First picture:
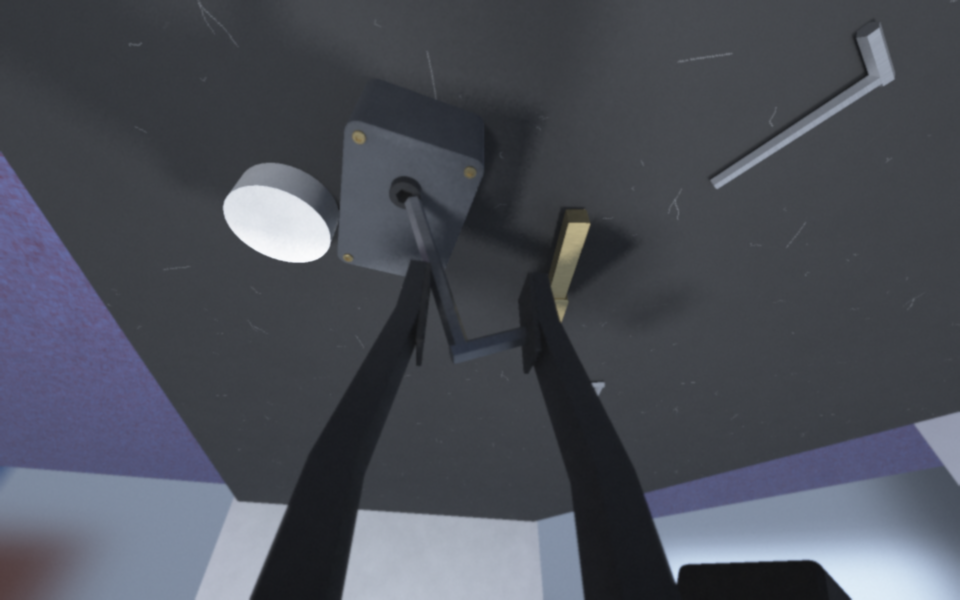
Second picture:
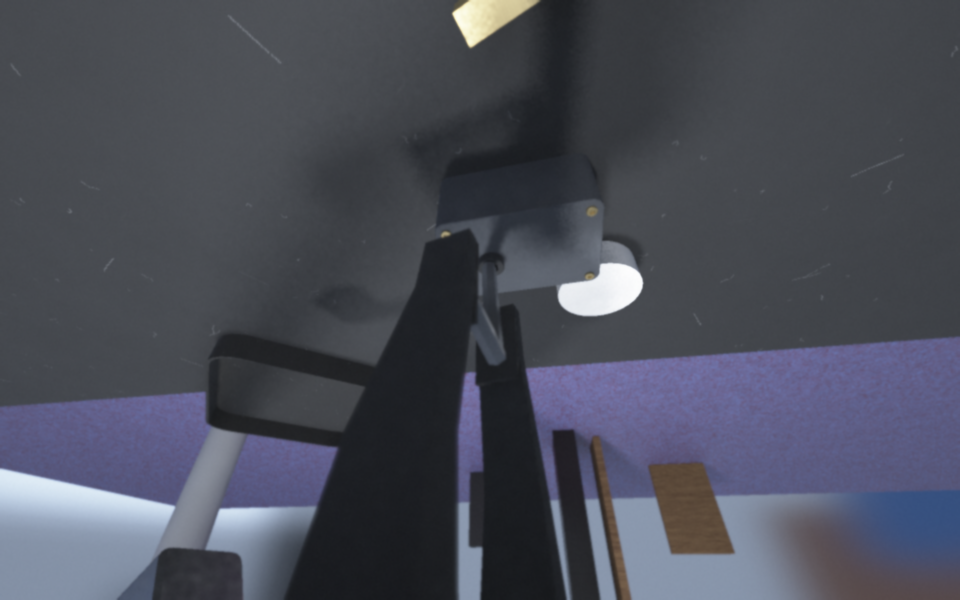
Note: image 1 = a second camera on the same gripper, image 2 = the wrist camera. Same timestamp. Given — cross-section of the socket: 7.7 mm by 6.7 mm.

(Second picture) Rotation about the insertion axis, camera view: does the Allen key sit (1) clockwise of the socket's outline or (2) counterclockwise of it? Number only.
2
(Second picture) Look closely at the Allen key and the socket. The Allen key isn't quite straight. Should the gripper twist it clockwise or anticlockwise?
clockwise
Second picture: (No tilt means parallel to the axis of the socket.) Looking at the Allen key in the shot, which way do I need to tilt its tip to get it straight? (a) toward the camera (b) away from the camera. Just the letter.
a
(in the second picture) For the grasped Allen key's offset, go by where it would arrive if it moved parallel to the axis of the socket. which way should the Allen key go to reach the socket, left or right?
right
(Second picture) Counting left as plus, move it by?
-1.2 mm
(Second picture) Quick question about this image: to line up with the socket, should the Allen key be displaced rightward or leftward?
It should be displaced rightward.
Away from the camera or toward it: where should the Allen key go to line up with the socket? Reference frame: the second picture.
Away from it
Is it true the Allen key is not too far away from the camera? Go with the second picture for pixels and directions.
Yes
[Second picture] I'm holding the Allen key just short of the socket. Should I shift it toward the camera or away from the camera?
I should shift it away from the camera.
